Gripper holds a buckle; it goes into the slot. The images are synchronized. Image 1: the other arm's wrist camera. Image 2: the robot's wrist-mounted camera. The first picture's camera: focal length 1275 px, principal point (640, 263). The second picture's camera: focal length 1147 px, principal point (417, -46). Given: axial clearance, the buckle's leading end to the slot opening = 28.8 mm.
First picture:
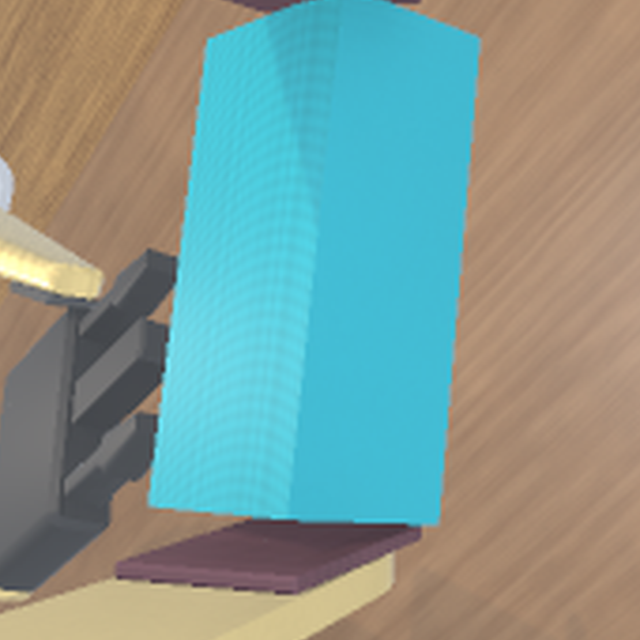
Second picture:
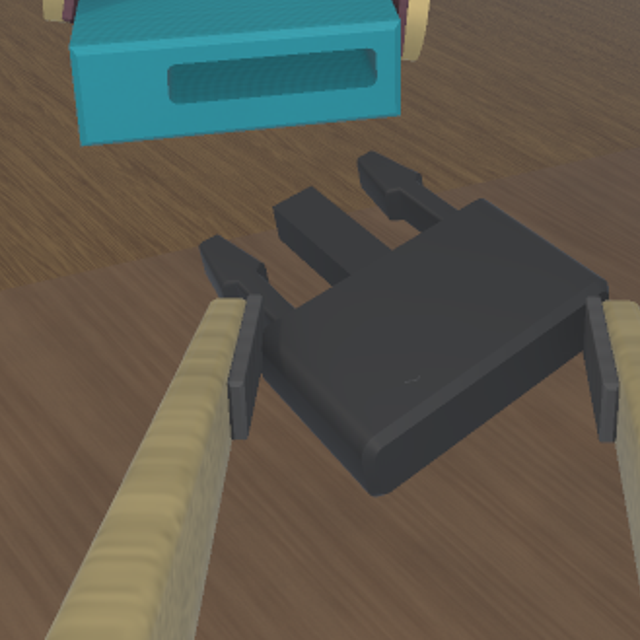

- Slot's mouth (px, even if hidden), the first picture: (229, 321)
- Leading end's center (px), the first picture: (161, 341)
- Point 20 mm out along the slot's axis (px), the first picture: (145, 330)
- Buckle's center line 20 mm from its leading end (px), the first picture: (91, 409)
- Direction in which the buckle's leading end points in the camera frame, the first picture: [0.68, -0.51, -0.53]
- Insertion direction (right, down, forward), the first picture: [0.73, -0.08, -0.68]
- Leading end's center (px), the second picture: (293, 210)
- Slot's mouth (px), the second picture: (274, 75)
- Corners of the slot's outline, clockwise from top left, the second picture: (166, 65), (376, 47), (377, 86), (169, 105)
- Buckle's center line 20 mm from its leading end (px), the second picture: (377, 282)
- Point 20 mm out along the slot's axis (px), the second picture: (284, 137)
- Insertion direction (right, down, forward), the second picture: [-0.19, -0.34, 0.92]
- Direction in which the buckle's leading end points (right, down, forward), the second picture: [-0.61, -0.28, 0.75]
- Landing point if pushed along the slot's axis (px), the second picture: (276, 112)
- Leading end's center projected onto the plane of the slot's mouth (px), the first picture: (280, 330)

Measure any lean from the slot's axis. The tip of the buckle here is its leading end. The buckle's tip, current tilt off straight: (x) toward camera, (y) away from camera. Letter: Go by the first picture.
y

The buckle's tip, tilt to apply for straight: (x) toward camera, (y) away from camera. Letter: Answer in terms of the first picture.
x

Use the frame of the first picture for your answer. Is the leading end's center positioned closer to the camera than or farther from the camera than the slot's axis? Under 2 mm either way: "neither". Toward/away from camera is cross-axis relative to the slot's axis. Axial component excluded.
Farther

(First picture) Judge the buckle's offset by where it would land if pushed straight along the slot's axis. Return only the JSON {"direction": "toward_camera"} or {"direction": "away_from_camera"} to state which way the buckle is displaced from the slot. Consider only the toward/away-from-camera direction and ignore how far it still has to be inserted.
{"direction": "away_from_camera"}

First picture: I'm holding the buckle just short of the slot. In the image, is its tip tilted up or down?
Up

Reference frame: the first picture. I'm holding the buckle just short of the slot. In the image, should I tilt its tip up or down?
Down

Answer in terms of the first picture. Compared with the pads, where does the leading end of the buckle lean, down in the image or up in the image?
Up

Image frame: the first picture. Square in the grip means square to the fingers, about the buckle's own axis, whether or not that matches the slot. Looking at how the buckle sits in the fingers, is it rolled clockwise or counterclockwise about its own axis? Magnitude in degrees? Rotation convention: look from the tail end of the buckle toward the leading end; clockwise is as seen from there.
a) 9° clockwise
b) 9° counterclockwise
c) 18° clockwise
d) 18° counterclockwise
b

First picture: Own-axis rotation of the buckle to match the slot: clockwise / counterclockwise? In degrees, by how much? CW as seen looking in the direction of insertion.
9° clockwise

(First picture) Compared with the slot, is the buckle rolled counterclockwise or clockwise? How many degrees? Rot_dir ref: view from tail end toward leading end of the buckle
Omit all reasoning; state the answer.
9° counterclockwise

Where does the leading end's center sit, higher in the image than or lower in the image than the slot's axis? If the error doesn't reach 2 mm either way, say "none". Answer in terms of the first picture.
none

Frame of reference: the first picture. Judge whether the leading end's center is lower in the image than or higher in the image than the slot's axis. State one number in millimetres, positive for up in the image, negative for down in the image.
-1.6

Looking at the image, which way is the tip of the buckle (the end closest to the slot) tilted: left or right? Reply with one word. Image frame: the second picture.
left

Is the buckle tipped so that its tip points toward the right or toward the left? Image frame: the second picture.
Its tip points toward the left.

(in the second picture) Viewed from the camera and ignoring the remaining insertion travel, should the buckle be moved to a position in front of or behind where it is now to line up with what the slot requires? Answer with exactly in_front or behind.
in_front

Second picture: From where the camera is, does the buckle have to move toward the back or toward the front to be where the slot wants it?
front
